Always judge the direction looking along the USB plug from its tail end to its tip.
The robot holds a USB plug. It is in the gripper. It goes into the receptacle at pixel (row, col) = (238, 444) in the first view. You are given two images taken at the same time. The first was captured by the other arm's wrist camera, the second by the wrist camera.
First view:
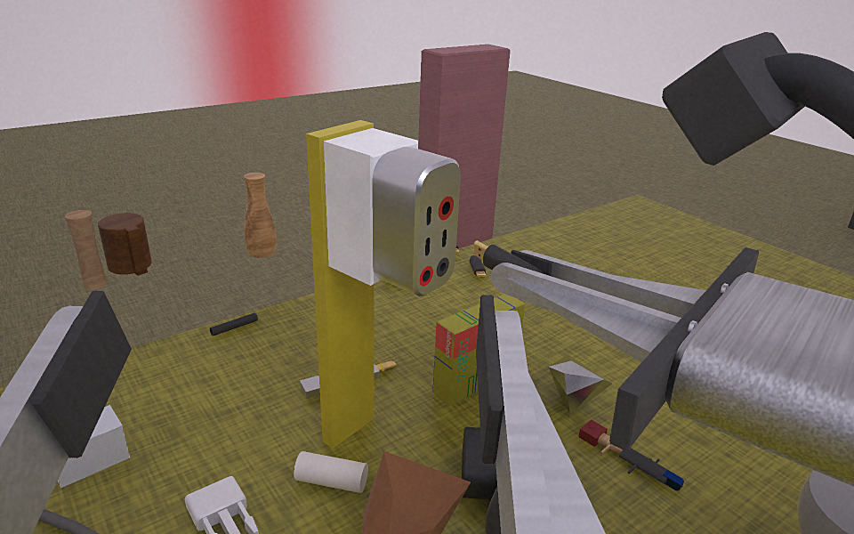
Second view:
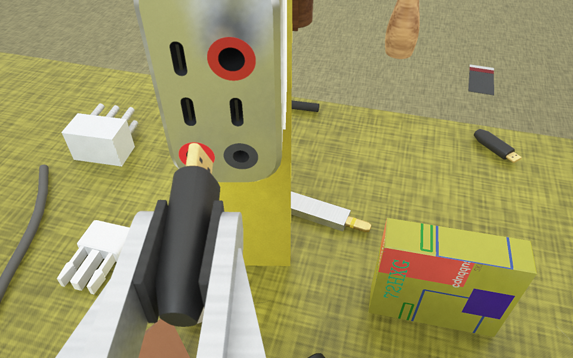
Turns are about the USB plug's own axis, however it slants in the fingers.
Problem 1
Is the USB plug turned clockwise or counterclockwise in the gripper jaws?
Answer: Counterclockwise
